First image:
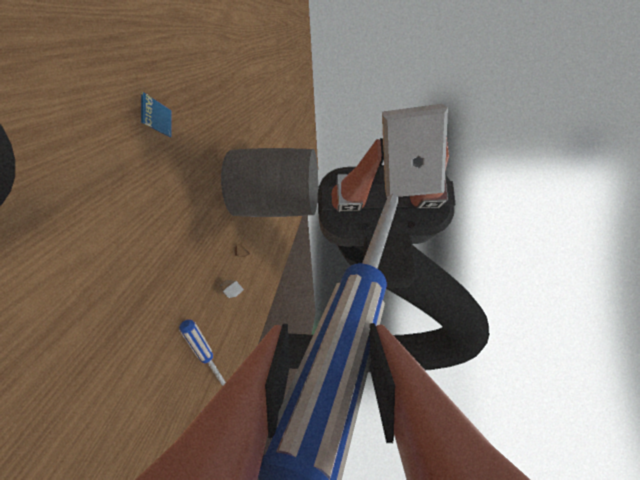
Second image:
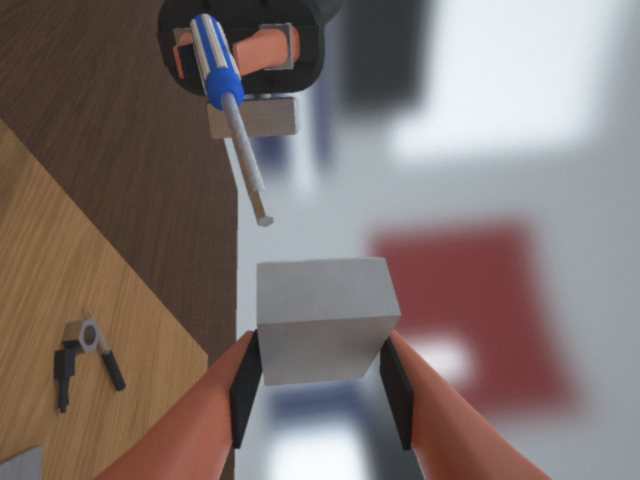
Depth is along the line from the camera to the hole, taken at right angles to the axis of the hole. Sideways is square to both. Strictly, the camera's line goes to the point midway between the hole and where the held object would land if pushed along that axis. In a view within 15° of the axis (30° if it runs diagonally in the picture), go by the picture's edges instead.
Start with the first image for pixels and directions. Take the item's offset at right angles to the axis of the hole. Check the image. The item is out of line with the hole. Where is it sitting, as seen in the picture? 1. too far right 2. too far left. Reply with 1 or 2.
2
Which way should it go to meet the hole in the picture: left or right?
Right
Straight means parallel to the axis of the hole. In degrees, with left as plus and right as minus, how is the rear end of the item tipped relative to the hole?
+11.8°
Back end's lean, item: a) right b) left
b
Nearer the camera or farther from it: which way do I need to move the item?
Nearer the camera.
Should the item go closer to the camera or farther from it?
Closer
